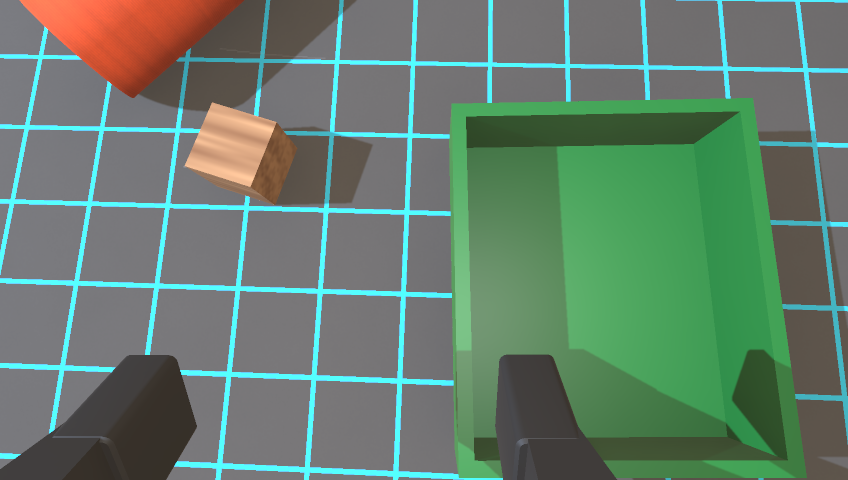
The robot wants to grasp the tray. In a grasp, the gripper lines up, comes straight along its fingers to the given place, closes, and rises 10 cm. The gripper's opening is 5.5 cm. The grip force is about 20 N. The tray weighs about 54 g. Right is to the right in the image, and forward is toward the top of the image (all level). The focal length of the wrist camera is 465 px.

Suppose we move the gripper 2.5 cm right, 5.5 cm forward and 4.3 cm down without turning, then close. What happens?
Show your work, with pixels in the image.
Open fingertips: (369, 174) and (561, 172)
Their height above the table: 2.4 cm
Way in: clear.
The fingers overlap it by 0.9 cm from their tips.
Width at the pads: 0.3 cm
Once gripped, the pads press on it head-on.
Weight: about 54 g
Center of mass: (592, 281)
The pads can hold that.
Answer: It's held firmly, and lifts cleanly.
